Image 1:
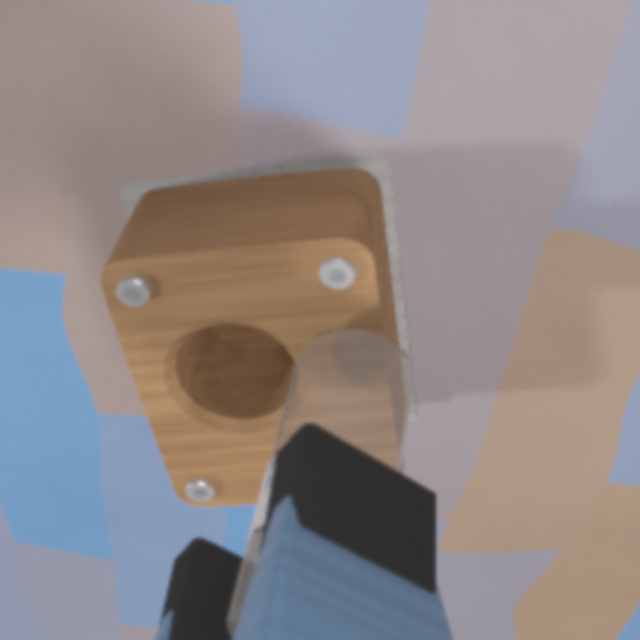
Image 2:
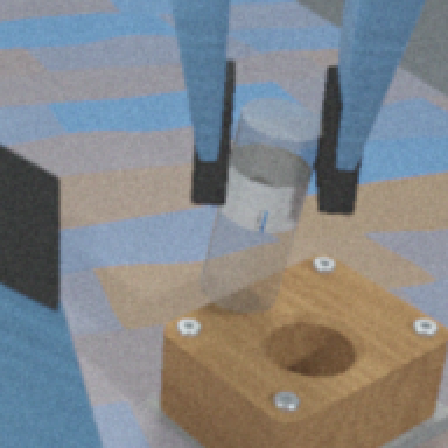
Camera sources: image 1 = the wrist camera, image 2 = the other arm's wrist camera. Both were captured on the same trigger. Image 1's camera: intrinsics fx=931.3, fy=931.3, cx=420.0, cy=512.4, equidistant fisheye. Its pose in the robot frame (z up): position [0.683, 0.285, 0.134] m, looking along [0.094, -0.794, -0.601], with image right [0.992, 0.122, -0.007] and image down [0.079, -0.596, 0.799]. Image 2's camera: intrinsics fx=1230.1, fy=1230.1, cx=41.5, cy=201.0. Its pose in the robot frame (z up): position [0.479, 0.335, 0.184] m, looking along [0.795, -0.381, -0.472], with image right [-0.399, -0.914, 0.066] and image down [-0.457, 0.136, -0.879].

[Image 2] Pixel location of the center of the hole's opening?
[311, 343]

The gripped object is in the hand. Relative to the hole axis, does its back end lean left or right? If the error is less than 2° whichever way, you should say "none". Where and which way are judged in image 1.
Left

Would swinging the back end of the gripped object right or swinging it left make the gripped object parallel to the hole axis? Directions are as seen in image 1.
Right

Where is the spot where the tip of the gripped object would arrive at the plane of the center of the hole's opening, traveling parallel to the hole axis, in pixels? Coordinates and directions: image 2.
[236, 305]

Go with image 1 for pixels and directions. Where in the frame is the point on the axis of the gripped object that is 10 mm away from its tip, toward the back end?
[346, 415]

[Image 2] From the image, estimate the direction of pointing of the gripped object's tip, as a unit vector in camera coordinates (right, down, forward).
[-0.12, 0.83, 0.54]

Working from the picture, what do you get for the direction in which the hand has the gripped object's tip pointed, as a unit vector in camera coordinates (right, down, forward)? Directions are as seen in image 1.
[0.11, -0.80, 0.59]

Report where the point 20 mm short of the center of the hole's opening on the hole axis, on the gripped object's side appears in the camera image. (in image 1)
[213, 464]

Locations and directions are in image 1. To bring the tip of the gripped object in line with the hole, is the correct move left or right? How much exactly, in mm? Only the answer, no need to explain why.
19 mm left

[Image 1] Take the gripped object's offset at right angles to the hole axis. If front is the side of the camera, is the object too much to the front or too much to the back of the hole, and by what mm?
Too much to the front, 10 mm.

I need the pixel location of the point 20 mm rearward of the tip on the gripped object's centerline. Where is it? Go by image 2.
[255, 223]

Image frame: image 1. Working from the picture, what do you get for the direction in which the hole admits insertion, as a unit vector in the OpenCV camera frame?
[0.01, -0.74, 0.67]

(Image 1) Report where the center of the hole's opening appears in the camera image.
[234, 379]

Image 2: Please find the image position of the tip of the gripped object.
[237, 292]

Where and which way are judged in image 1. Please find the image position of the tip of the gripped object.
[356, 368]

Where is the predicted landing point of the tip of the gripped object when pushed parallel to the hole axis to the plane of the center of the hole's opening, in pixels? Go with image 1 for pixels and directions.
[358, 353]

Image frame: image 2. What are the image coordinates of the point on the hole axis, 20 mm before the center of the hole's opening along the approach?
[320, 272]

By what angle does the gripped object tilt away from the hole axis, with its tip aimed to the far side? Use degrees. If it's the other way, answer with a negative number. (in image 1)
-7

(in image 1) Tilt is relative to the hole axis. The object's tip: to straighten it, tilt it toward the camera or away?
Away, by 7°.
